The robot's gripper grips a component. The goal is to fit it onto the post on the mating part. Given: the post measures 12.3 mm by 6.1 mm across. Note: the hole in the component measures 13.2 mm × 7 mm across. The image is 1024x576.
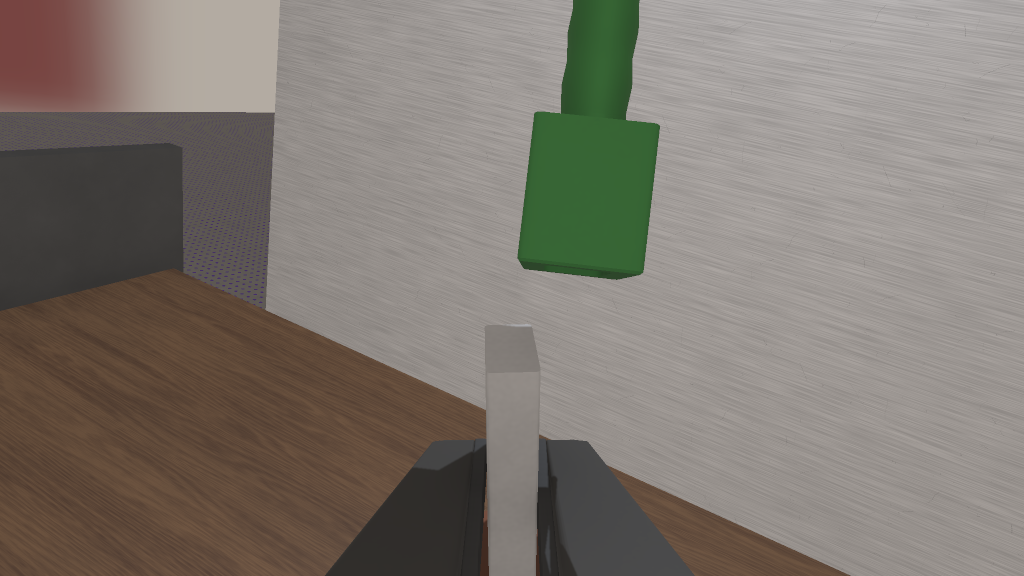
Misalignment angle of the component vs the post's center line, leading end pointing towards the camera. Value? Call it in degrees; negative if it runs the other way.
23

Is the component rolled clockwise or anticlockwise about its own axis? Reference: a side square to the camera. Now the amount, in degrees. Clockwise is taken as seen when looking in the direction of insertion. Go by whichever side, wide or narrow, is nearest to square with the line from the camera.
3° anticlockwise

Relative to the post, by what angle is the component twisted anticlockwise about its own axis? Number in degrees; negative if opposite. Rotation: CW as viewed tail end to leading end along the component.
-7

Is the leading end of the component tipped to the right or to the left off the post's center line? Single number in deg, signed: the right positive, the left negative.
-5
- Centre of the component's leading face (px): (574, 271)
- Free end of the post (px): (510, 346)
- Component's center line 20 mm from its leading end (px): (594, 97)
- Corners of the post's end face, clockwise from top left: (484, 325), (531, 324), (541, 371), (486, 373)
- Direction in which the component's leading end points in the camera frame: [-0.12, 0.99, -0.02]
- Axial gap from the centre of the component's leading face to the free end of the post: 9.6 mm
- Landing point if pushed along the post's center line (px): (571, 347)
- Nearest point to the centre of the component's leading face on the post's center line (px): (510, 271)
